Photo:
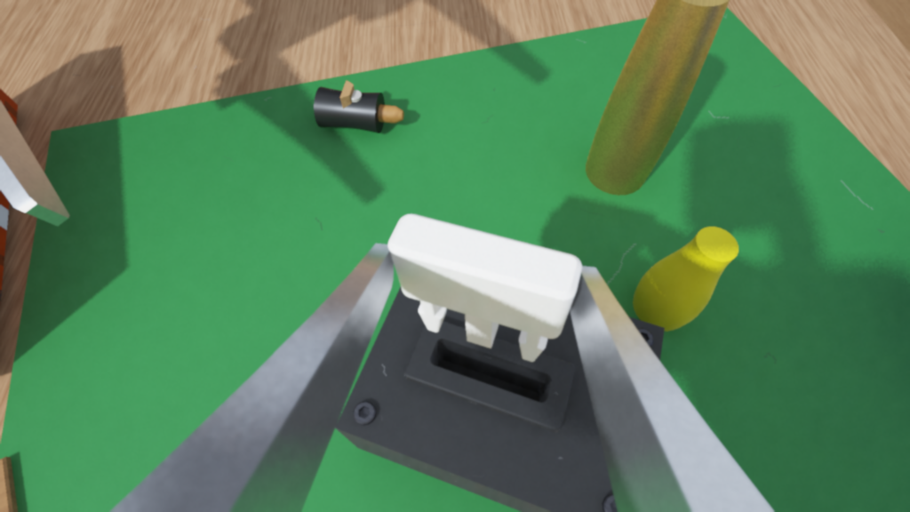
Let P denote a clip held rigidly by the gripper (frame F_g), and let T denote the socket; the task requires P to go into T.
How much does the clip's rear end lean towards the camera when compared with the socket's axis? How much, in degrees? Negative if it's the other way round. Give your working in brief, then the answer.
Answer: If it were straight, the clip would be seen about 21° from end-on
It's seen about 22° from end-on
Its rear end leans 22 - 21 = 1° farther from the camera, so its bottom points closer to the camera
So: -1

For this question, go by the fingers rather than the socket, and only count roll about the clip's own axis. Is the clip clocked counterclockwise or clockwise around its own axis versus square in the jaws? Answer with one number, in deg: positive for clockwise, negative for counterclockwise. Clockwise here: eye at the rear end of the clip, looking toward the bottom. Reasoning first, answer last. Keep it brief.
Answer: Across its bottom, its midline runs from (431, 318) to (537, 350)
Square in the fingers, that would run from (428, 329) to (538, 338)
So it's rolled about 13° clockwise
So: 13

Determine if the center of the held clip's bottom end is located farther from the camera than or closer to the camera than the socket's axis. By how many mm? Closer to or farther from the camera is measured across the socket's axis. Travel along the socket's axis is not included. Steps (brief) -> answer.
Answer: Bottom at (482, 334), socket at (490, 369)
Gap along the axis ≈ 11.4 mm
Pushed straight in, it lands at (480, 349)
Its miss has a component of 17.1 px farther from the camera
Scale that way ≈ 3.79 px/mm
Offset = 17.1 / 3.79 = 4.5 mm
So: 4.5 mm farther

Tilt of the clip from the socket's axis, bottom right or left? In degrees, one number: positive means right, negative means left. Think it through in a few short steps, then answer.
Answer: Bottom at (482, 334)
30 mm back along its center line: (482, 271)
If it were straight, that would be at (492, 274)
The difference has a component of 9.9 px left
At about 5.46 px/mm, that's 9.9 / 5.46 = 1.8 mm
Its rear end leans asin(1.8 / 30) = 3° that way, so its bottom points right
So: 3

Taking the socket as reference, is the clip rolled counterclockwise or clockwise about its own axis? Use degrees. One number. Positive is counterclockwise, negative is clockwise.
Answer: 0
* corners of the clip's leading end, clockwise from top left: (435, 307), (540, 339), (534, 362), (426, 329)
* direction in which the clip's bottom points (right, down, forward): [0.04, 0.52, 0.85]
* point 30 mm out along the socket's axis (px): (500, 324)
